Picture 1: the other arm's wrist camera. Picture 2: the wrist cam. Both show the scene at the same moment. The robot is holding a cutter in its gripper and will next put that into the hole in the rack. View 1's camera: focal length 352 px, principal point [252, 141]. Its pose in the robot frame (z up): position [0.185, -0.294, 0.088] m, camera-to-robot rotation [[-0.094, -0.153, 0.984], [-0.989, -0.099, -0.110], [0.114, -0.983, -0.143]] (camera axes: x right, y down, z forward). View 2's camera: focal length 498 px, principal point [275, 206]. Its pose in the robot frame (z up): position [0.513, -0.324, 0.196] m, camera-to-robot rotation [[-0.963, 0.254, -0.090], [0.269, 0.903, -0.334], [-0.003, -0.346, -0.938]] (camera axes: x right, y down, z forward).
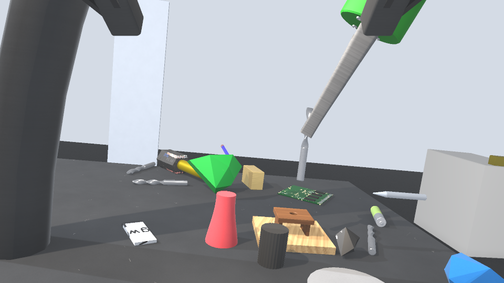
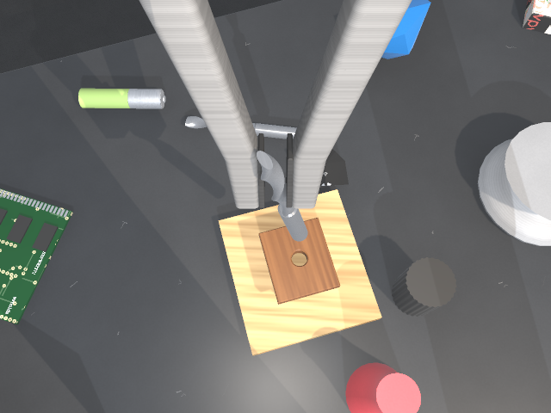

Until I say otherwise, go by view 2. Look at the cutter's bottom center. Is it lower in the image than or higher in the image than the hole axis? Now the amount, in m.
Higher, 0.0017 m

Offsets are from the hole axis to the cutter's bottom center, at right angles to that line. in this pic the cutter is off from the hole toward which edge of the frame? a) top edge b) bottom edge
a

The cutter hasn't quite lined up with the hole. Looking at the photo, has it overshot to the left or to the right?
It has overshot to the left.

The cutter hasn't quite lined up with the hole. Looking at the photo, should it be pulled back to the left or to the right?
It should be pulled back to the right.

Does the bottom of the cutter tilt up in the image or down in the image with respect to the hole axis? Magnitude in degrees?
0 degrees

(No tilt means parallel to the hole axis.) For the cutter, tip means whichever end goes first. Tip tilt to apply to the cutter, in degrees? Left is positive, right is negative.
+10°

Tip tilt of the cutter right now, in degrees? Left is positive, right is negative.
-10°
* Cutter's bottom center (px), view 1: [300, 180]
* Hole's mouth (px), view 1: [293, 213]
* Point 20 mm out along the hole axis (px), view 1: [296, 192]
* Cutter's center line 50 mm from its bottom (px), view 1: [307, 126]
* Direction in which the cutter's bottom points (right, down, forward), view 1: [-0.14, 0.99, -0.03]
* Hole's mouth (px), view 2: [299, 257]
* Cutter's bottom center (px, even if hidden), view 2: [299, 233]
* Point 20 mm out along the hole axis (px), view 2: [301, 245]
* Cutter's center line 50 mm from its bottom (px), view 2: [276, 184]
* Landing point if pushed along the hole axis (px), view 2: [296, 254]
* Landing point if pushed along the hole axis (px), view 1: [295, 213]
